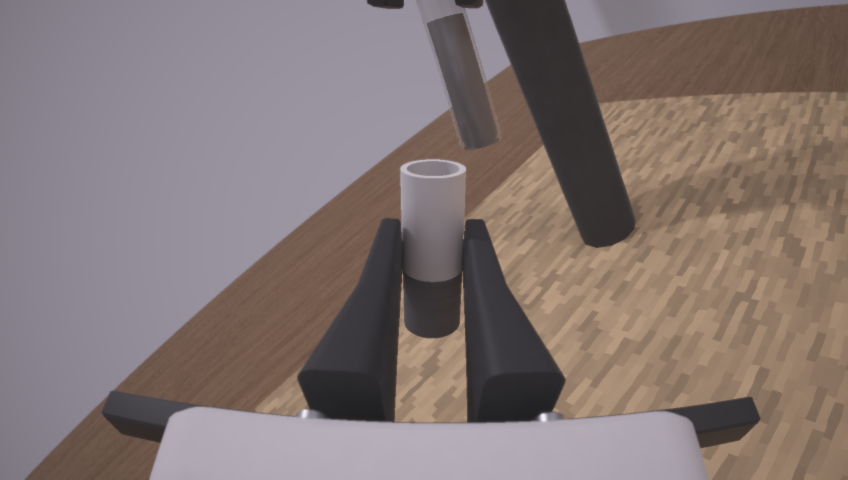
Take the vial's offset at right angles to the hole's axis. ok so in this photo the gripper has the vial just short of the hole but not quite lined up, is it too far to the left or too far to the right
too far to the right
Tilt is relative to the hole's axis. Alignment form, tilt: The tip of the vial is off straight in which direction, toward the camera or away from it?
The tip is off straight by 2° toward the camera.
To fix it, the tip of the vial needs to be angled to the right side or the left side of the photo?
It needs to be angled to the left side.
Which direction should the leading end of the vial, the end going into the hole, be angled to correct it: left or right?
left
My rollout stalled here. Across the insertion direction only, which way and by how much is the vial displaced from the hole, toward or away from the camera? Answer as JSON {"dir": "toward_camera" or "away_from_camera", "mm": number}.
{"dir": "away_from_camera", "mm": 6}
